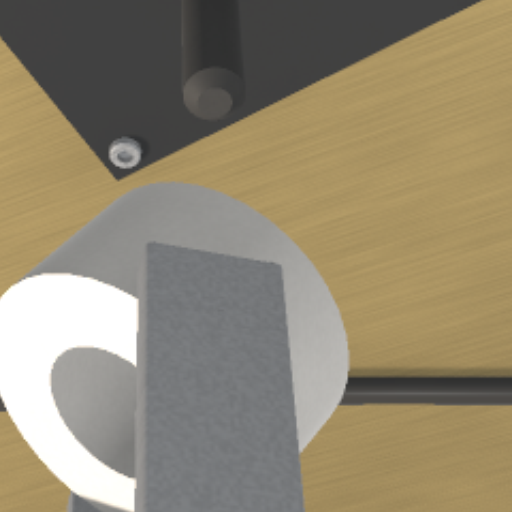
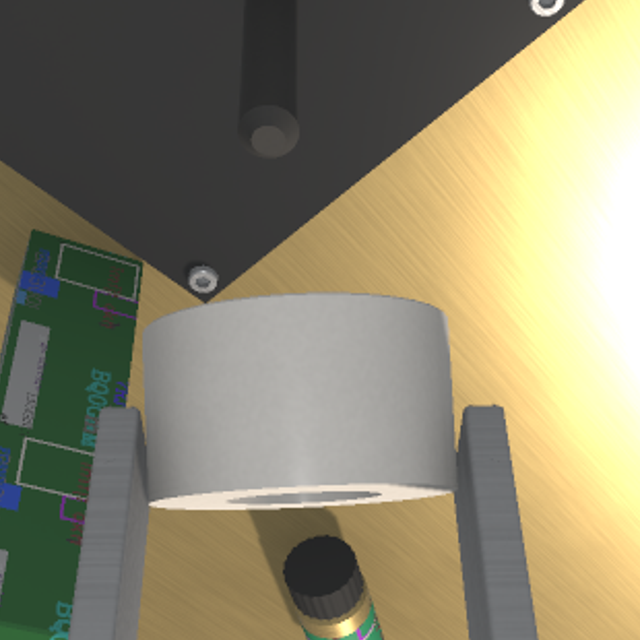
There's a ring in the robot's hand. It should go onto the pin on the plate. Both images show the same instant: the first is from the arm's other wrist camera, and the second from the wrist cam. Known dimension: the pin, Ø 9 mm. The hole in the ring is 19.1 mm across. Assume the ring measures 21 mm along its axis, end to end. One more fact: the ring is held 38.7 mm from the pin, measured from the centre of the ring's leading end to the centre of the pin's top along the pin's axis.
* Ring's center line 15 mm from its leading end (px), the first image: [146, 386]
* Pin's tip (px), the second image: [268, 140]
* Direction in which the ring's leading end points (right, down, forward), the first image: [0.56, -0.59, 0.58]
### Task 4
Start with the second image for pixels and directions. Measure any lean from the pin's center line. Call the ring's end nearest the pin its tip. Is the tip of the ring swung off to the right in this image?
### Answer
No.
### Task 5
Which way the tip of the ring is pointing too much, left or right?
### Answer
It points too much to the left.
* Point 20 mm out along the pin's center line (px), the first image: [219, 195]
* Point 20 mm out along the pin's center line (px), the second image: [266, 230]
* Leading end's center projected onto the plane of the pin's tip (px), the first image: [206, 124]
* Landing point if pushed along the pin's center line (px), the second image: [295, 141]
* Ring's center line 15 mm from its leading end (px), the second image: [301, 450]
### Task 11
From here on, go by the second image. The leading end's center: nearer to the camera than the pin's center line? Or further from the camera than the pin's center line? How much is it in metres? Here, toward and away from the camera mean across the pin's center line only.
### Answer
0.000 m
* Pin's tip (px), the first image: [214, 102]
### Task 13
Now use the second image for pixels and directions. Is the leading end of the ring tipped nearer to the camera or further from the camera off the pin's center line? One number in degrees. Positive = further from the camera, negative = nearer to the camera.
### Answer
-34
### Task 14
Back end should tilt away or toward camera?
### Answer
toward
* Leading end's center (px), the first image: [214, 318]
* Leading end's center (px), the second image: [295, 329]
